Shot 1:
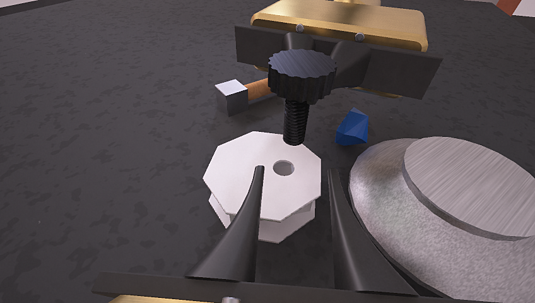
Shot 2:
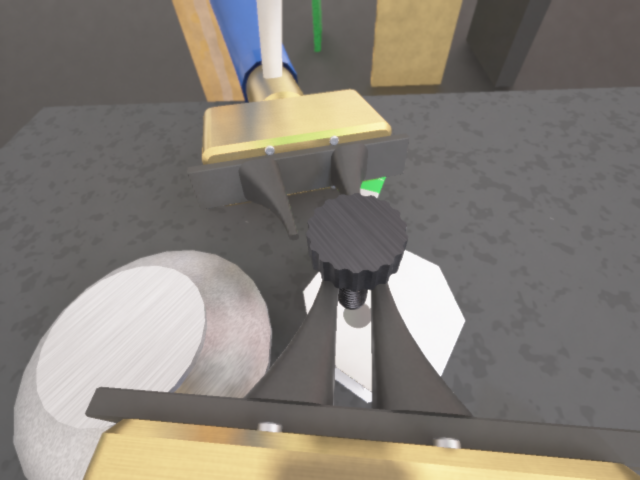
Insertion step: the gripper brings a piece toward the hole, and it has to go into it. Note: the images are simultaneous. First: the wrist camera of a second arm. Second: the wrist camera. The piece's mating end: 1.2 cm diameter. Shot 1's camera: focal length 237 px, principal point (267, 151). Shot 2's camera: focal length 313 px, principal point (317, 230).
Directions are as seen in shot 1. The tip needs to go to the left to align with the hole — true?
yes
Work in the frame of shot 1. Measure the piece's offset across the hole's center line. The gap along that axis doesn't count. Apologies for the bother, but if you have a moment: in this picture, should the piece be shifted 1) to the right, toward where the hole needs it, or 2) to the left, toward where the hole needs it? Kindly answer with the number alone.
2
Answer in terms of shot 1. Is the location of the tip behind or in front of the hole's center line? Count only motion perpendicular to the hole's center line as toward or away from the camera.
behind
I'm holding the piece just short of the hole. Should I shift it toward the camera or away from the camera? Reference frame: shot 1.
I should shift it toward the camera.
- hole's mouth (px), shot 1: (283, 167)
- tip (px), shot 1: (293, 139)
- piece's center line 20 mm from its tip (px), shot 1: (297, 107)
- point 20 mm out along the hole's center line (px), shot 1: (285, 142)
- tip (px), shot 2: (351, 296)
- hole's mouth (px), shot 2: (357, 314)
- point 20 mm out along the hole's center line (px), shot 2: (359, 294)
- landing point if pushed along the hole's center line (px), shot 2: (350, 318)
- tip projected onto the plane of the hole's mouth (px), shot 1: (290, 166)
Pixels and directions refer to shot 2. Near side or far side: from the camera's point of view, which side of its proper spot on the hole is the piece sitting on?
Near side
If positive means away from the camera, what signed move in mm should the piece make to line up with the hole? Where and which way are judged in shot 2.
+2.5 mm
